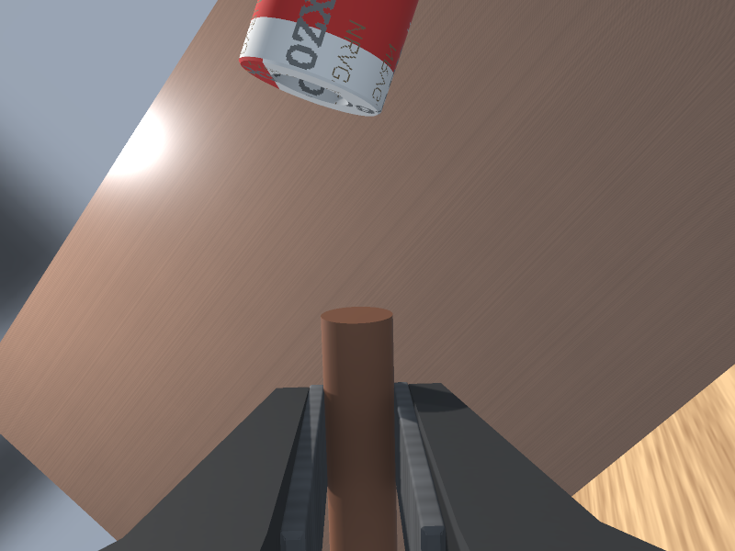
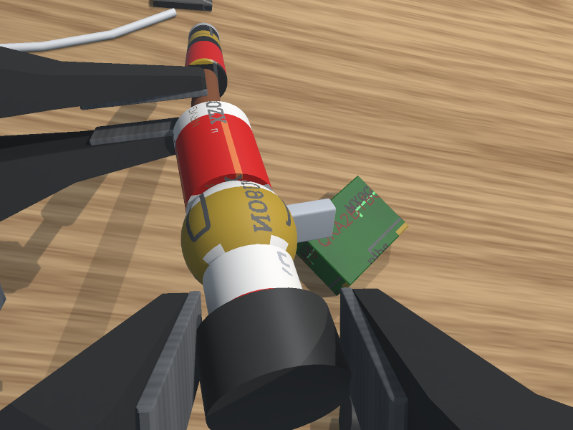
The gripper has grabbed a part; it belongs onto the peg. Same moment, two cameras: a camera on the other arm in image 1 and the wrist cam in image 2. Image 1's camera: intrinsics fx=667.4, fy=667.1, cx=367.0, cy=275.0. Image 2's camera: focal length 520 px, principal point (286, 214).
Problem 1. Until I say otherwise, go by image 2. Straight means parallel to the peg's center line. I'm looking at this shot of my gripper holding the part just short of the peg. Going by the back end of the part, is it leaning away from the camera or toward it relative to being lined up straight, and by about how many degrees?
Away from the camera, 20°
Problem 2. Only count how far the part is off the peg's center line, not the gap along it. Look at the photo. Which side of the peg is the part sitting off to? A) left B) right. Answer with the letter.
B
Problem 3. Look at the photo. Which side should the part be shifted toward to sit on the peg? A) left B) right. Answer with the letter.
A
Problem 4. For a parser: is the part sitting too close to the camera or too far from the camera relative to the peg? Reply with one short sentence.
It is too close to the camera.
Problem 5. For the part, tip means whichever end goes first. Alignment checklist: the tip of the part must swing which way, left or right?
right
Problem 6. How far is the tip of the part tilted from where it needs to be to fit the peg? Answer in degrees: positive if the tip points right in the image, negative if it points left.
-7°
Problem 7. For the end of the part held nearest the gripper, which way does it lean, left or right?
right
